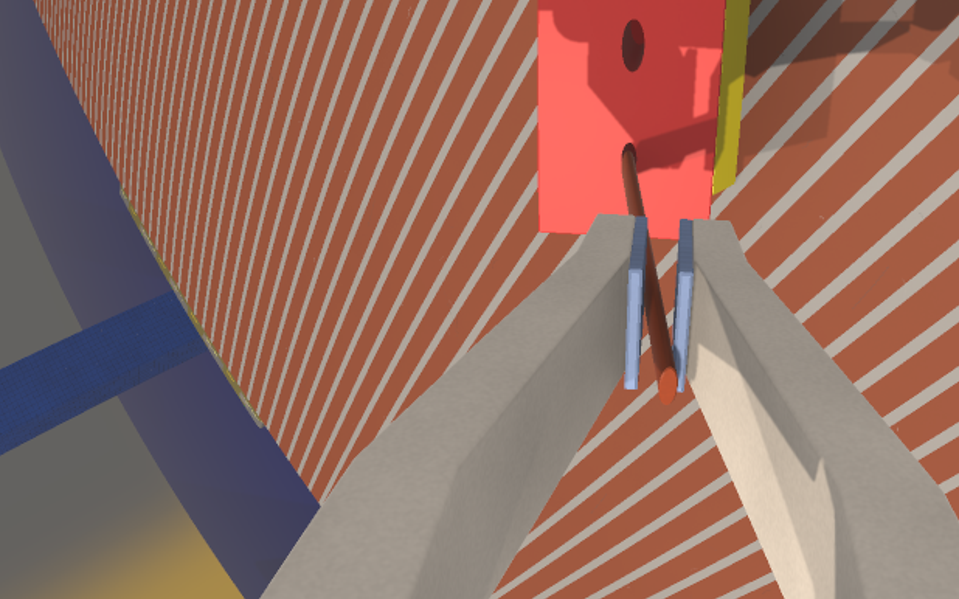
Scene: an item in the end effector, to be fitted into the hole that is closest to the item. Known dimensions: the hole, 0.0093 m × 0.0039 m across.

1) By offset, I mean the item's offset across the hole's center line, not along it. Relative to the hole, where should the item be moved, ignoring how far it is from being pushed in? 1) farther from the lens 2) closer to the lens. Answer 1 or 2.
2
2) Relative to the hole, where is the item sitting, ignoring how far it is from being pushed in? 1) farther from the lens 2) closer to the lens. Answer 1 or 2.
1
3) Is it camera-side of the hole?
No.
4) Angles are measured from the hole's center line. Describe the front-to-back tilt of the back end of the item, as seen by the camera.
Leaning away from the camera
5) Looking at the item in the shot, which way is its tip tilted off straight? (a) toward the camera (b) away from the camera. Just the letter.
a
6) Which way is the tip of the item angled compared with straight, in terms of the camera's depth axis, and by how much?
Toward the camera, 7°
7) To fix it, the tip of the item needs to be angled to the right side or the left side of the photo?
It needs to be angled to the right side.
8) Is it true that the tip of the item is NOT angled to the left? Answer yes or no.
no
